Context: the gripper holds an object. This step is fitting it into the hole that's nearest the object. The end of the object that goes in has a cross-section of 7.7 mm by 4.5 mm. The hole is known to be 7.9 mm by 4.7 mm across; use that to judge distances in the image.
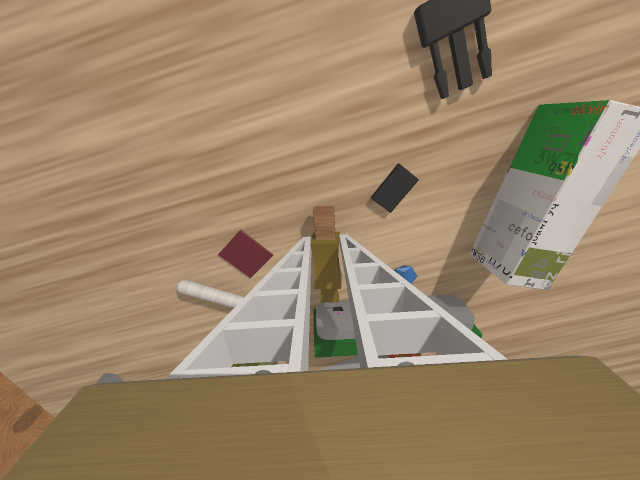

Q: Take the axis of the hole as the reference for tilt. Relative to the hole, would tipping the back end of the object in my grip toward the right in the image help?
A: Yes
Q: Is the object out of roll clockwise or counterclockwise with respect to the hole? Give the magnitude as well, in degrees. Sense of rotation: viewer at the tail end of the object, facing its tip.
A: Hard to tell from this view: probably between 31.0° clockwise and 2.0° counterclockwise. I'd look again from closer, or from another side.
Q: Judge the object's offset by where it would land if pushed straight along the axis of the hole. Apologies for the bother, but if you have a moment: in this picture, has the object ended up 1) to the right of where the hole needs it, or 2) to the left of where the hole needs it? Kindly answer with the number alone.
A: 2
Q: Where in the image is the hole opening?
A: x=337, y=308
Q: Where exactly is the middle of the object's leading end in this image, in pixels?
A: x=330, y=305
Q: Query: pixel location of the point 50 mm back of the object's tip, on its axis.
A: x=325, y=242
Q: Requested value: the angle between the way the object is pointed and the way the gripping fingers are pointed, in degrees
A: 90.0°
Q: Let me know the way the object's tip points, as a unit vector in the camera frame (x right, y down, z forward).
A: [0.07, 0.90, 0.42]
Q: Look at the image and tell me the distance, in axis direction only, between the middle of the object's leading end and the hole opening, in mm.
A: 2.5 mm
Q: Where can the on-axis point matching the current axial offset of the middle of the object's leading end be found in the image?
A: x=337, y=306
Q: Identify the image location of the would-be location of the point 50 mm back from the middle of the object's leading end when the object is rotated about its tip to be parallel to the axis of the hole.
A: x=328, y=242
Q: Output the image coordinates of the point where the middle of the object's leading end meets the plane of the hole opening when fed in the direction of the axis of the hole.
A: x=330, y=307
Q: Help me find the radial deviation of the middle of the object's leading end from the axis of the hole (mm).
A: 5.7 mm
